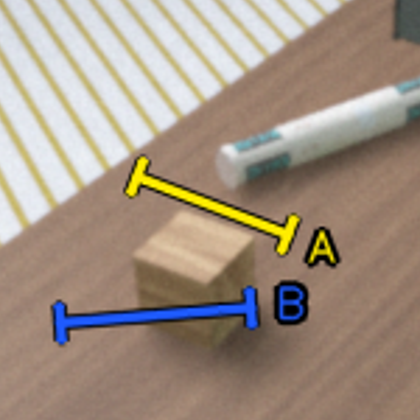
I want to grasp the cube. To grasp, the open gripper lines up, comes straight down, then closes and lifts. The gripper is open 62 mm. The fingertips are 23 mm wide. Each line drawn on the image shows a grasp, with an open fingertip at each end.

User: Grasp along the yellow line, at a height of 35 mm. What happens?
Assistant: The fingers miss it, and close on air.
